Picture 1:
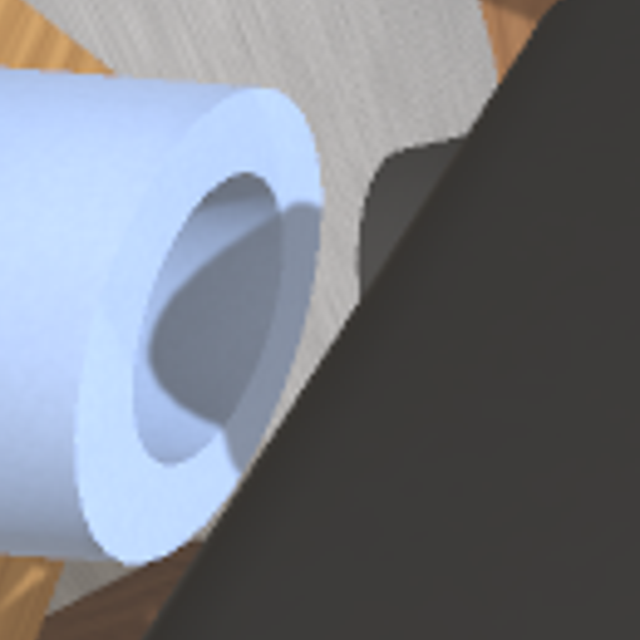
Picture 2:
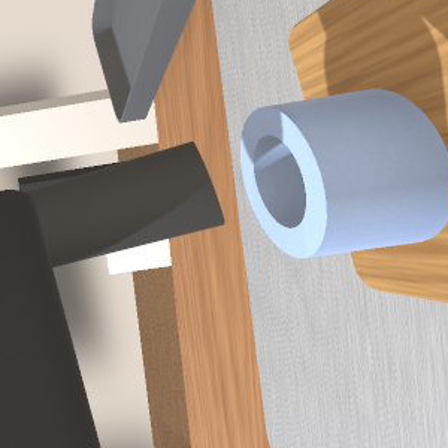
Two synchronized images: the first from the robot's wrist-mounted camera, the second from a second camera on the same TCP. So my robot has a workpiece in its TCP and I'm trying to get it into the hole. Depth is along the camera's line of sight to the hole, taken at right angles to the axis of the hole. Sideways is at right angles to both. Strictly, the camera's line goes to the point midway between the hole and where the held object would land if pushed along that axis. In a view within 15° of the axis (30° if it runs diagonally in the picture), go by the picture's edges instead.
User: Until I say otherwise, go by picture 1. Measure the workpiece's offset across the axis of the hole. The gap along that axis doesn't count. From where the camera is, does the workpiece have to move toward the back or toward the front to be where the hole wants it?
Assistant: front

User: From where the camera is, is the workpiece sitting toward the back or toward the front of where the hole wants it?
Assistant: back

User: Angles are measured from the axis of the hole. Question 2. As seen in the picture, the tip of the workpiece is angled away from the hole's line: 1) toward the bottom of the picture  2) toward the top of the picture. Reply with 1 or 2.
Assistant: 1

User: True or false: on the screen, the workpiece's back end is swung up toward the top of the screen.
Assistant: True

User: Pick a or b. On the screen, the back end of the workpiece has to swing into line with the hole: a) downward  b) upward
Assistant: a

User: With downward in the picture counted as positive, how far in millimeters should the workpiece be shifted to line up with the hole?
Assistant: +3.8 mm

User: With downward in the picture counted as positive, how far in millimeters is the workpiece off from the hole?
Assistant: -3.8 mm
